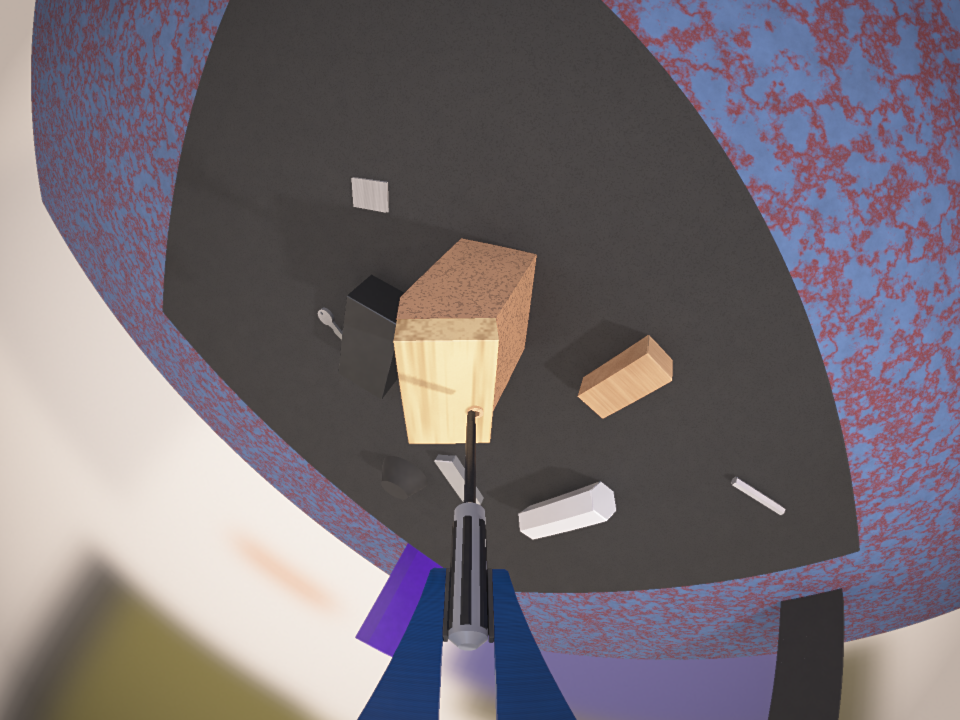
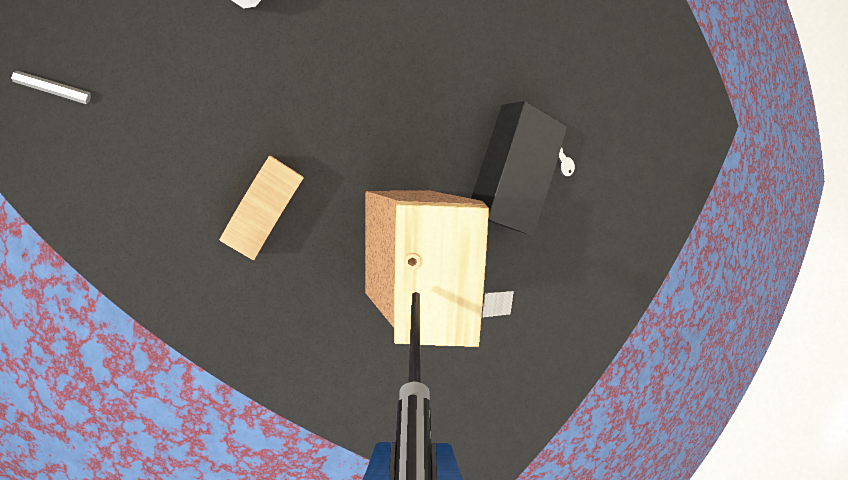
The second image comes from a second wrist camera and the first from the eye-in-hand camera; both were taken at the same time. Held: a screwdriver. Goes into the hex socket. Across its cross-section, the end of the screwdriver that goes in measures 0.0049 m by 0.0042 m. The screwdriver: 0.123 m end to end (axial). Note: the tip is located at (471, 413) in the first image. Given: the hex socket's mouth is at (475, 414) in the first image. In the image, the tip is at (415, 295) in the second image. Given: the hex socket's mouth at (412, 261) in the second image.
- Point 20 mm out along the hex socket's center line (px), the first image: (477, 442)
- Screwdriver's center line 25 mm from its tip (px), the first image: (470, 443)
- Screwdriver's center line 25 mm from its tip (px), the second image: (415, 324)
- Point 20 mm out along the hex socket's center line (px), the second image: (409, 271)
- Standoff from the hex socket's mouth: 12.2 mm
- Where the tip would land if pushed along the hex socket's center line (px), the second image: (417, 287)
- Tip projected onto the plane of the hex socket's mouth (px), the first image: (470, 396)

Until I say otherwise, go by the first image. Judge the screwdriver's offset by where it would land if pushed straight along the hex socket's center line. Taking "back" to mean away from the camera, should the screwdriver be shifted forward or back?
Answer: back

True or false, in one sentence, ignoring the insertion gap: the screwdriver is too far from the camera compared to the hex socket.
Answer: False, it is not too far from the camera.

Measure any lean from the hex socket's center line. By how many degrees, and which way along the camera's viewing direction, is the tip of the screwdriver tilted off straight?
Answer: 16° away from the camera

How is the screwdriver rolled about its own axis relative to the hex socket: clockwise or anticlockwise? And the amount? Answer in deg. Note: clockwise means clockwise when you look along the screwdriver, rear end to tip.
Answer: Unclear from this view: probably between 9° clockwise and 18° anticlockwise. A closer look or another angle would help.

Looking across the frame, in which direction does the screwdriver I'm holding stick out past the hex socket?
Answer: To the left.

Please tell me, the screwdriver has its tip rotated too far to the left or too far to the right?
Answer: Too far to the right.

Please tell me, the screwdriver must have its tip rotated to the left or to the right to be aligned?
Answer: To the left.

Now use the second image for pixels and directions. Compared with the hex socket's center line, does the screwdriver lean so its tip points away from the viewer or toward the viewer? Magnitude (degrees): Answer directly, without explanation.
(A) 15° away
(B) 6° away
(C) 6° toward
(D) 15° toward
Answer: D

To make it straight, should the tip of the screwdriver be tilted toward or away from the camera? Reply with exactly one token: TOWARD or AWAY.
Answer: AWAY

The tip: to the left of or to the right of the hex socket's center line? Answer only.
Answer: Right

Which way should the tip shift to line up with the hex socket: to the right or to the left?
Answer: Left
